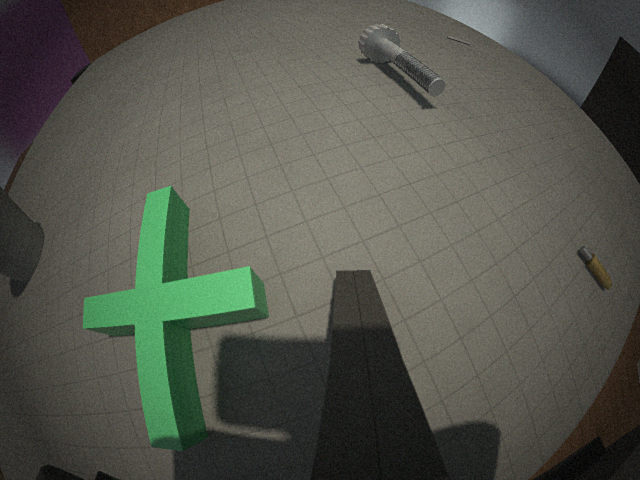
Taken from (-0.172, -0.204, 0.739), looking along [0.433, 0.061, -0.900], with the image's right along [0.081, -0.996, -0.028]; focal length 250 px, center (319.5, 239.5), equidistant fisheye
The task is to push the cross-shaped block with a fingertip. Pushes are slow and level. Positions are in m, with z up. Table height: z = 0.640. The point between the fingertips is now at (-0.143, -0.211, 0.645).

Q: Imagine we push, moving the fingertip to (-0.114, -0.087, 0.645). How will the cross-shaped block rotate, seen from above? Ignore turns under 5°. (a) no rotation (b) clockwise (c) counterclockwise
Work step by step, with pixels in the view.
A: The push goes from (352, 277) to (133, 207).
In the view, it goes mostly left.
The center of mass is at (162, 309). Projected to the push's height, it's at (170, 312).
The push's line passes above the center of mass.
Pushing left, above the center of mass, turns it counterclockwise.
Answer: c
